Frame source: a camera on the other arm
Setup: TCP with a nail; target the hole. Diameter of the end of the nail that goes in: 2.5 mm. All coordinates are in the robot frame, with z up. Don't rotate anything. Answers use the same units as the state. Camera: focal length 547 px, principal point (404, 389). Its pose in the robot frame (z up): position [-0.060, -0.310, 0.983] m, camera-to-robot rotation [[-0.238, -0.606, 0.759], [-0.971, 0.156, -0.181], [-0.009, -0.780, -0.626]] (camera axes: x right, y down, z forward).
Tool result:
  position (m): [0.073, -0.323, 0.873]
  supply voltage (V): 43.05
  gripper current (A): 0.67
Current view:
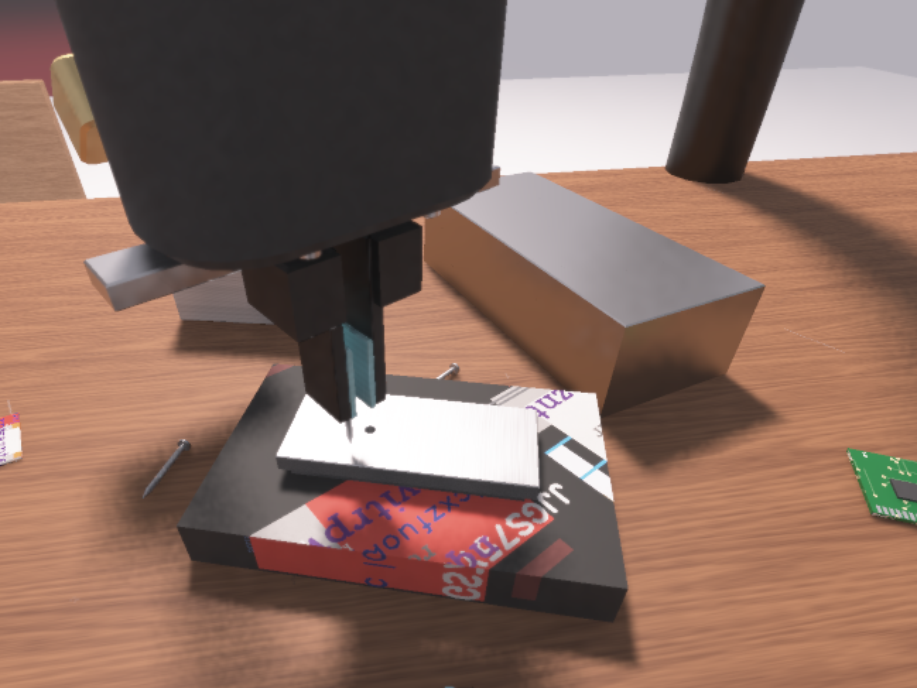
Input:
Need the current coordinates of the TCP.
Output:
[0.073, -0.323, 0.873]
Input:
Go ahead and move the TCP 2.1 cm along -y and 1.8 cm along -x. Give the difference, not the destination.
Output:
[-0.018, -0.021, 0.000]
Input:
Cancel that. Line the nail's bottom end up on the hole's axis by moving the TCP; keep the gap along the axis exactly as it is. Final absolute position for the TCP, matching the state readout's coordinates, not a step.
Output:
[0.081, -0.331, 0.873]
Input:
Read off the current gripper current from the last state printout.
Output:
0.67 A
